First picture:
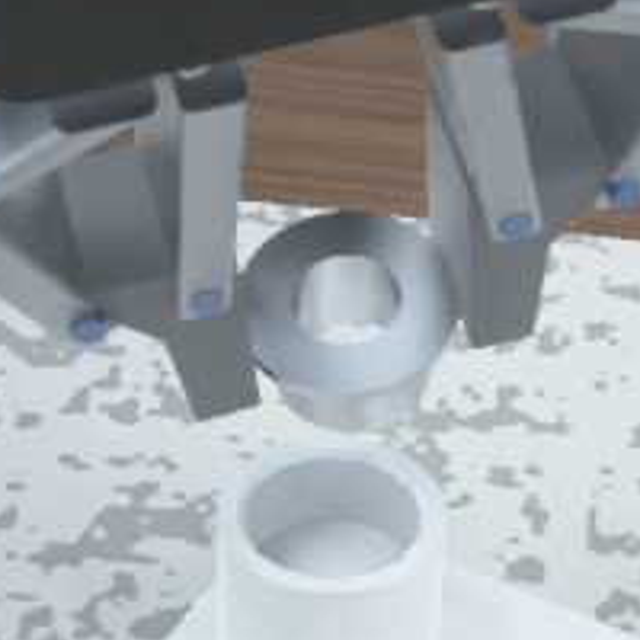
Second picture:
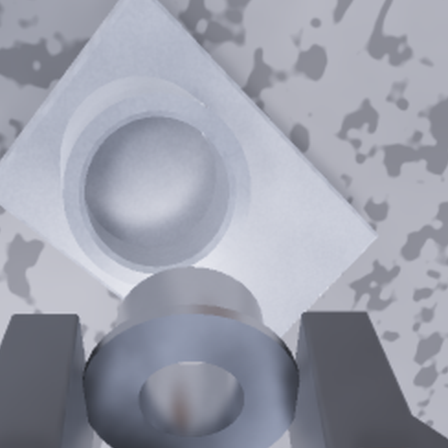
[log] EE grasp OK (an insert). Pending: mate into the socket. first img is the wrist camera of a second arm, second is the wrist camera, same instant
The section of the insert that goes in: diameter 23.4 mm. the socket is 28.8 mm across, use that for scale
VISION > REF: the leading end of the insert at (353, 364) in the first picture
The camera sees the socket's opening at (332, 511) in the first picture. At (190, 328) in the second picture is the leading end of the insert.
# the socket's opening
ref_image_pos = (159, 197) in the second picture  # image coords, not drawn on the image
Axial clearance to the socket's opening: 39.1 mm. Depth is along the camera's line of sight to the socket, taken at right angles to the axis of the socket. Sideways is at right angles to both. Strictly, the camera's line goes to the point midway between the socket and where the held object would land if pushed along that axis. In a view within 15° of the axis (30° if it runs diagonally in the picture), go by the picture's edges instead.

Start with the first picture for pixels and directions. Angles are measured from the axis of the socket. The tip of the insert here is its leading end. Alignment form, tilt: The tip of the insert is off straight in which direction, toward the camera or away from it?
The tip is off straight by 17° away from the camera.
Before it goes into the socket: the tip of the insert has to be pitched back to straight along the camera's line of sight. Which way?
Toward the lens
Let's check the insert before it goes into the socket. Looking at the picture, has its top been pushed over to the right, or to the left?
Left
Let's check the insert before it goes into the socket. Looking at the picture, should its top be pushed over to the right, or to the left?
Right
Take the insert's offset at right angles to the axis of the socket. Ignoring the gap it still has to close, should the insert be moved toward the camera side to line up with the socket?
No
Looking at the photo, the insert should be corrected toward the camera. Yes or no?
No
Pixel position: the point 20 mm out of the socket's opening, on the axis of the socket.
(335, 416)
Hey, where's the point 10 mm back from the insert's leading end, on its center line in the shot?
(349, 325)
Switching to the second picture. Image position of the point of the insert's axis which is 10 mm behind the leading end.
(190, 371)
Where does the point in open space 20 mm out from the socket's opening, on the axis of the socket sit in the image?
(174, 225)
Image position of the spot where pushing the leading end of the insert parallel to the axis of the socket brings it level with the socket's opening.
(158, 252)
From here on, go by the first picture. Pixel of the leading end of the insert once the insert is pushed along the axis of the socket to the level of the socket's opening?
(345, 558)
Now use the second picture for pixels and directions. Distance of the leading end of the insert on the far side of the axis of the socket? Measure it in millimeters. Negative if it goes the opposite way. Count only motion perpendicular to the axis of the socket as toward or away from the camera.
9.9
